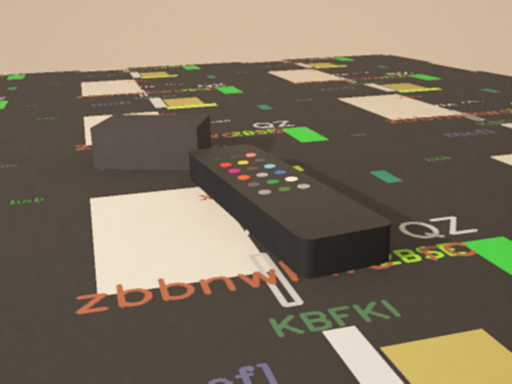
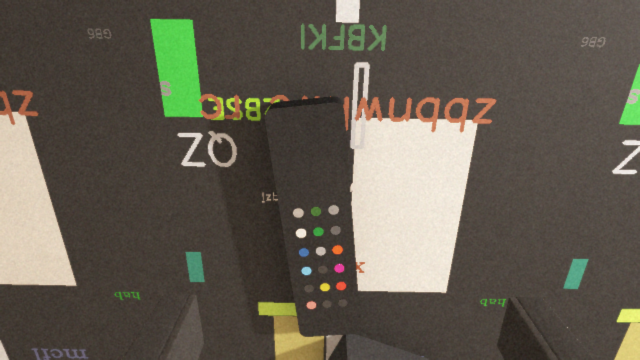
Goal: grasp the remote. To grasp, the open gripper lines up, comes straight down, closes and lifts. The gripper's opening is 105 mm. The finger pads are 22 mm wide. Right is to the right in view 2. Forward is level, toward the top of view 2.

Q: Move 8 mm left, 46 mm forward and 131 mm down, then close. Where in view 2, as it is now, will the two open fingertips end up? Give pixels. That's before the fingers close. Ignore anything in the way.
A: [241, 106] and [410, 107]

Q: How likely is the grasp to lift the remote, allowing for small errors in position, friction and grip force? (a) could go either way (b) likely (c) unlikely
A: b

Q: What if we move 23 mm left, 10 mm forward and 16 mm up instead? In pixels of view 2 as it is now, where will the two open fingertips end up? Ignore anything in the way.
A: [104, 332] and [456, 335]
